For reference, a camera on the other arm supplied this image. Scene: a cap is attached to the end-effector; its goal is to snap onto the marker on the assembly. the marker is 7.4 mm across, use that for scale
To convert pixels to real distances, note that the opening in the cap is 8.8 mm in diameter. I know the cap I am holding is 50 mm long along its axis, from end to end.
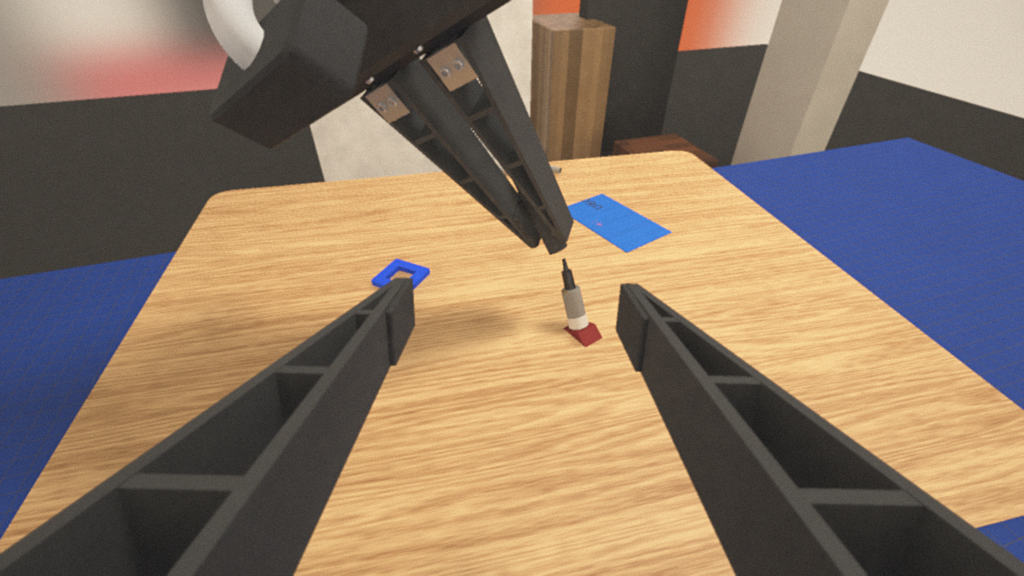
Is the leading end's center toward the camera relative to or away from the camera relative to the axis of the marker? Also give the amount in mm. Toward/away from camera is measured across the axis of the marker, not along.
Unclear from this view: somewhere between 6.0 mm toward and 4.0 mm away. A closer look or another angle would help.
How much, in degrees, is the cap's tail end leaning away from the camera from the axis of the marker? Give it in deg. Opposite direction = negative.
4
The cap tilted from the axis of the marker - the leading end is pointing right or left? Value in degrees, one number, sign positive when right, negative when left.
13
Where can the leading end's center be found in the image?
(558, 250)
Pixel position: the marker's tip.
(563, 258)
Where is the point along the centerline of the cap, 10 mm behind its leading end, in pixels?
(551, 235)
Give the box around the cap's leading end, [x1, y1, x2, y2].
[549, 245, 567, 255]
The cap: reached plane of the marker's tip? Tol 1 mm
No
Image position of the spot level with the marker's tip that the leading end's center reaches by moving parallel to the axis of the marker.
(561, 260)
